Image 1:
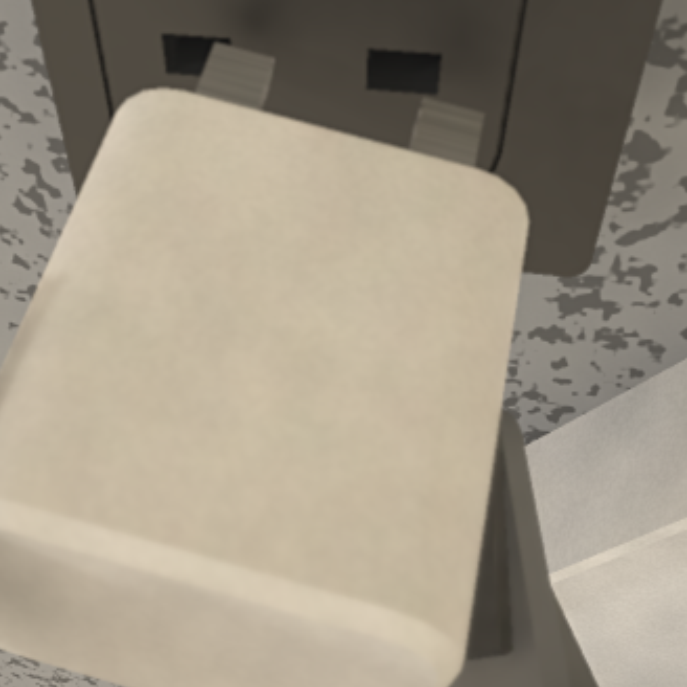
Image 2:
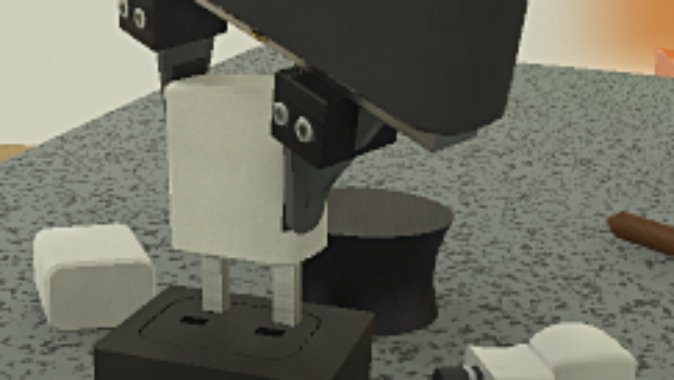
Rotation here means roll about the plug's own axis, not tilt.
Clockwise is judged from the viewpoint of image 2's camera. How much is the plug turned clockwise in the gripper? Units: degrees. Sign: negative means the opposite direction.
-21
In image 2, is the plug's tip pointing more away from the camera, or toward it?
Away
